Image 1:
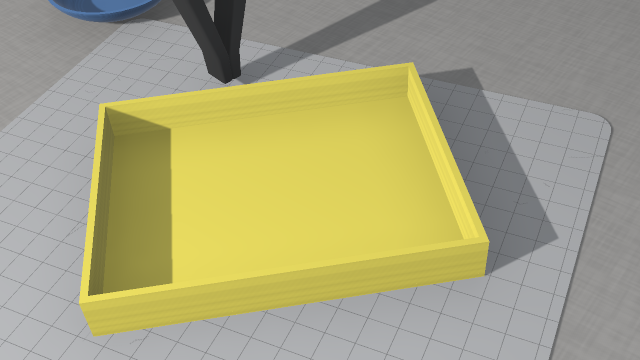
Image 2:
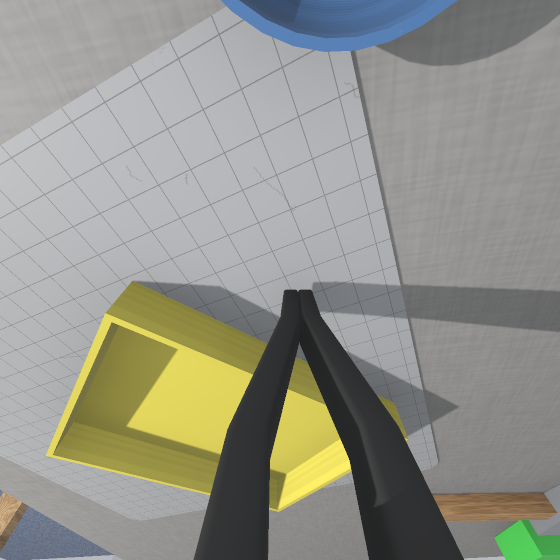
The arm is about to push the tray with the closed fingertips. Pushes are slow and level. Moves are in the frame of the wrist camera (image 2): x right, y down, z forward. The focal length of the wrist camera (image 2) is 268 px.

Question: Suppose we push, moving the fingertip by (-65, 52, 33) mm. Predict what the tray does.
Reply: It slides, and turns counterclockwise by about 20° (seen from above).

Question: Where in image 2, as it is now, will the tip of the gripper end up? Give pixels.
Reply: (197, 378)

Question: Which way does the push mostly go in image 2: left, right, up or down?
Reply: left

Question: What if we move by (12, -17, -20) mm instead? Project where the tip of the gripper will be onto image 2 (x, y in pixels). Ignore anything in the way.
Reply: (325, 273)
